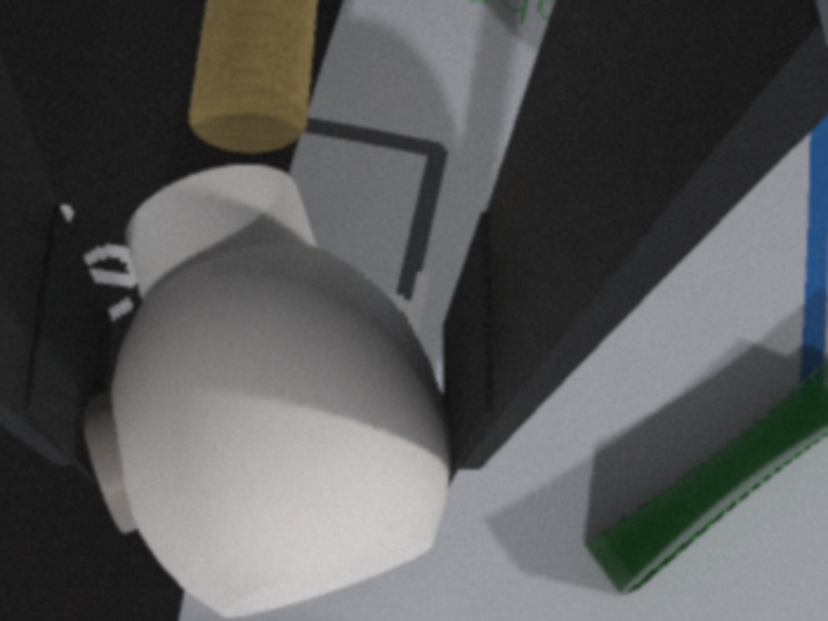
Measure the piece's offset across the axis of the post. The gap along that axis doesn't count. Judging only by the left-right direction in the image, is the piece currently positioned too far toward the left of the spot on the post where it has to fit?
Yes
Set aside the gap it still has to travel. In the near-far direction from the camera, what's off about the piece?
It's too far from the camera.
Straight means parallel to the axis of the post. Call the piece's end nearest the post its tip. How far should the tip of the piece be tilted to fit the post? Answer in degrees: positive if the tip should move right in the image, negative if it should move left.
+19°
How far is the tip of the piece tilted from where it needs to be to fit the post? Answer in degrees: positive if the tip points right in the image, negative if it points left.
-19°
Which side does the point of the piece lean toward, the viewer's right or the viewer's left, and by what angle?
The viewer's left, 19°
